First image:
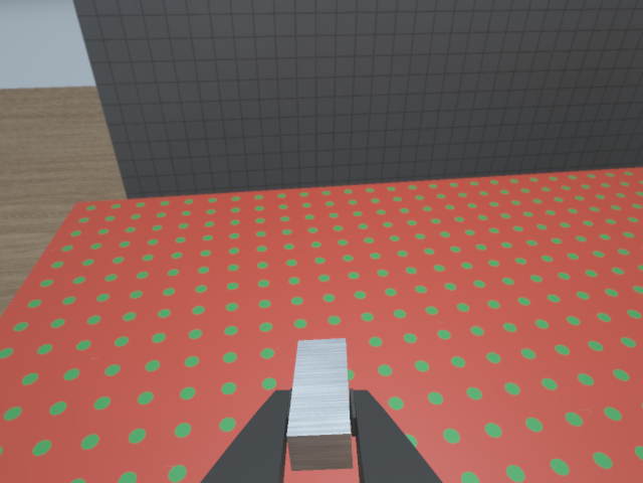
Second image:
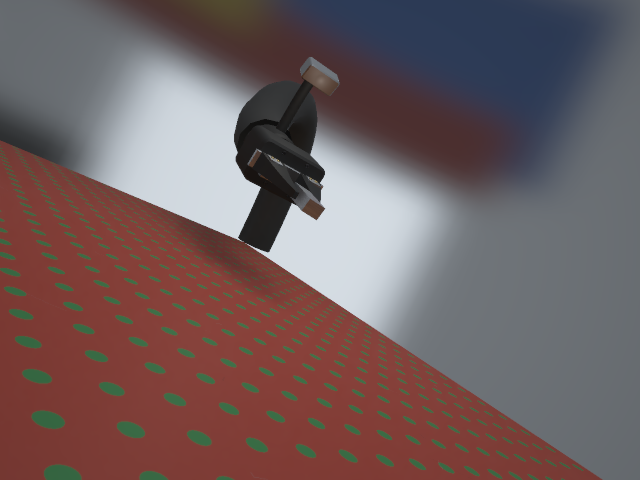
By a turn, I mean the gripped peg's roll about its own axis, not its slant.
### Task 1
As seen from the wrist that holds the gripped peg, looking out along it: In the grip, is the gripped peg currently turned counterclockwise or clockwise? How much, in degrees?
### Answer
counterclockwise, 5 degrees
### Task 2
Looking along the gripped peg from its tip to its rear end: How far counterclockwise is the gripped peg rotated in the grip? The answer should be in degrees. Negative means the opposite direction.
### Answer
-5
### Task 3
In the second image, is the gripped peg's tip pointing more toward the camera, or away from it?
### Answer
toward
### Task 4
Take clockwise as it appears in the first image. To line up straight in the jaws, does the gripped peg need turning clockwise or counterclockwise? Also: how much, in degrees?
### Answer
clockwise, 5 degrees
